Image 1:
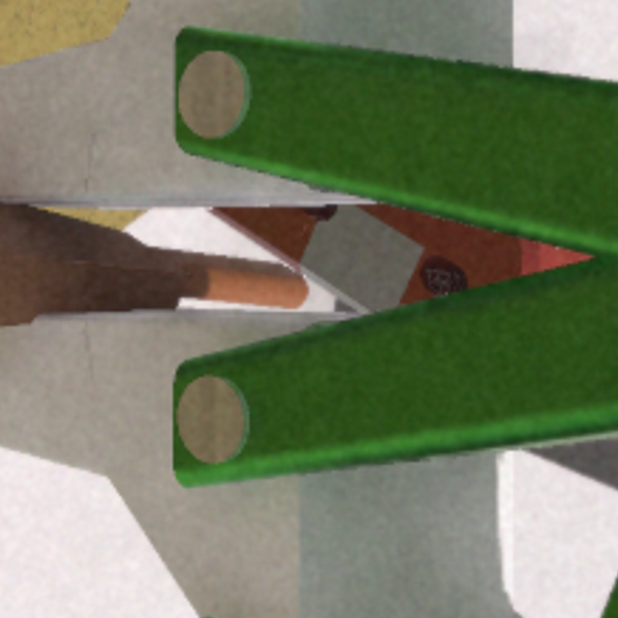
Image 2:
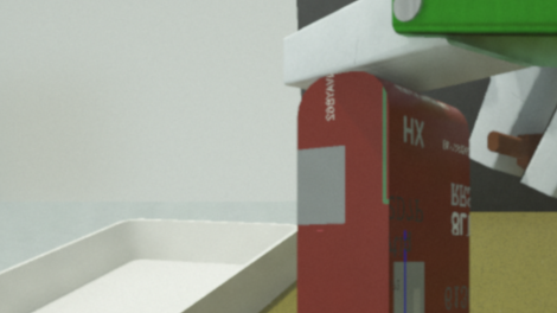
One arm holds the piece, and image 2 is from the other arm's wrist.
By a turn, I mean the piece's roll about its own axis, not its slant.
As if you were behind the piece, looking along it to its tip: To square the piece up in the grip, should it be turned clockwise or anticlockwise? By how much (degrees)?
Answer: 27° anticlockwise
